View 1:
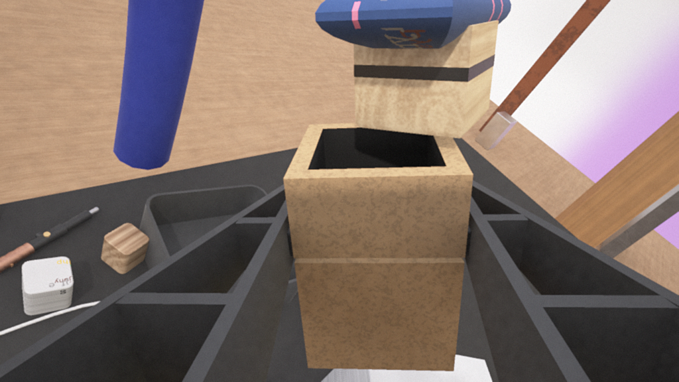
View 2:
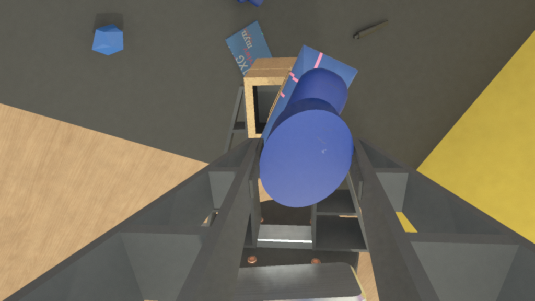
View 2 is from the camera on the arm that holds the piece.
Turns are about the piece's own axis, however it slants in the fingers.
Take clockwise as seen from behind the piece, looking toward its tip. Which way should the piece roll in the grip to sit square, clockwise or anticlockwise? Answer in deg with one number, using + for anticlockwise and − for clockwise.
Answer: 26.4
